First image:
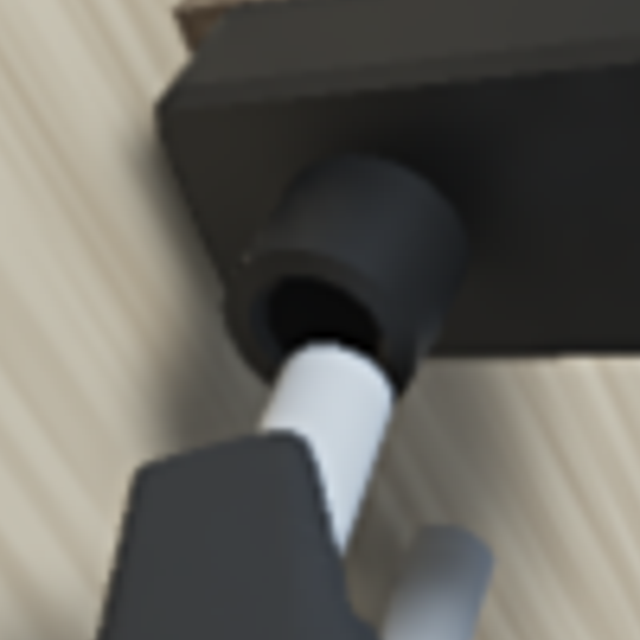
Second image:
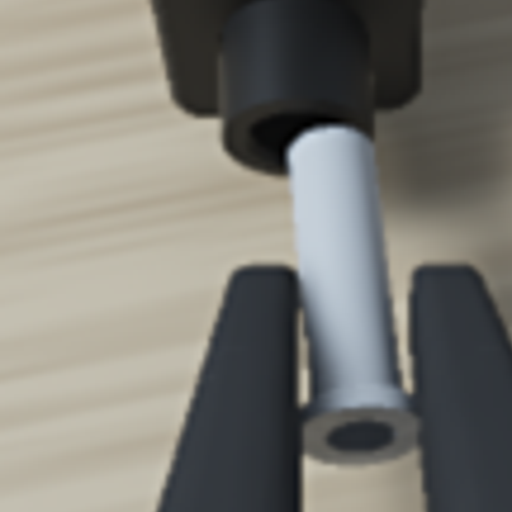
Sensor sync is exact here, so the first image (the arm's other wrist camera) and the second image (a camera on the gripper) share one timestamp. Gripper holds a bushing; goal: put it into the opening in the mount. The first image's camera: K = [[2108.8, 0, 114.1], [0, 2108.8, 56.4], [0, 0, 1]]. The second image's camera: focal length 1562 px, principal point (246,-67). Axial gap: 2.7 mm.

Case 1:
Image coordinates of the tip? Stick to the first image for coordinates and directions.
(335,391)

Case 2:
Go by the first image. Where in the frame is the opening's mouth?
(318,333)

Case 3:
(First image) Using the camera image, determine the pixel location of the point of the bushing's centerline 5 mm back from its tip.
(319,436)

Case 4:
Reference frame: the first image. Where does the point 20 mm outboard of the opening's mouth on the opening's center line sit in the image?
(217,508)

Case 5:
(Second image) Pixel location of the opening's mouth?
(297,139)

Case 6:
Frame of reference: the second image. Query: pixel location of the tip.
(331,153)

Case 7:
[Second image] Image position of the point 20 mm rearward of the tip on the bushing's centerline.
(349,327)

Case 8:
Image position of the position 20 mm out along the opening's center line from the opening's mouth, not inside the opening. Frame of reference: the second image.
(301,317)

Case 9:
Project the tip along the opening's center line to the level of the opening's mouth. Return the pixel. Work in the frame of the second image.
(330,131)

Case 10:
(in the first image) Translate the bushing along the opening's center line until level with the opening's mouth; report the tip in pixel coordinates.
(347,369)

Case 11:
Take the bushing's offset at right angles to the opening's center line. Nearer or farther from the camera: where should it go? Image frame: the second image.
farther

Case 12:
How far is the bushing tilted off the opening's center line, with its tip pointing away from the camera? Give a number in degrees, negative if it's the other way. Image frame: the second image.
5

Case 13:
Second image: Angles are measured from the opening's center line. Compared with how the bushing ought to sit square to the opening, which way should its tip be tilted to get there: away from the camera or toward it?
Toward it

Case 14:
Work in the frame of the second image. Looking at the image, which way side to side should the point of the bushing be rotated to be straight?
Right

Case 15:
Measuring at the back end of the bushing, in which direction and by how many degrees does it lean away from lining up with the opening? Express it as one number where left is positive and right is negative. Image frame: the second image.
-3°

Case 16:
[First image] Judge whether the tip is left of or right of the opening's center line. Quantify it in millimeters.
Right, 3 mm

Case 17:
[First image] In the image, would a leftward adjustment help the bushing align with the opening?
Yes
